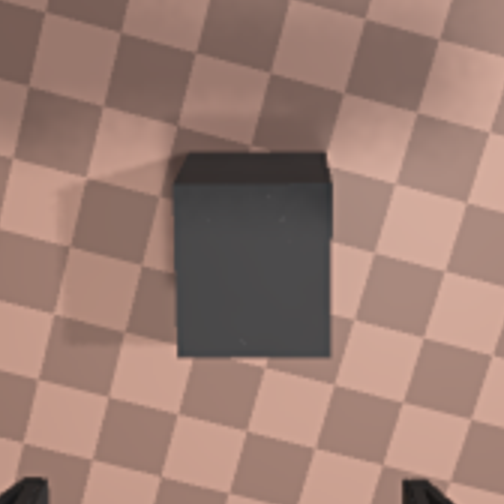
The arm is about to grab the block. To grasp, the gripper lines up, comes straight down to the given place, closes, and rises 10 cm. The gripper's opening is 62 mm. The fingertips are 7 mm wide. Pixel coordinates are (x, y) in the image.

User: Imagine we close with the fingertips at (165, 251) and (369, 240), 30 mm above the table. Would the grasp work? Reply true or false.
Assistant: true
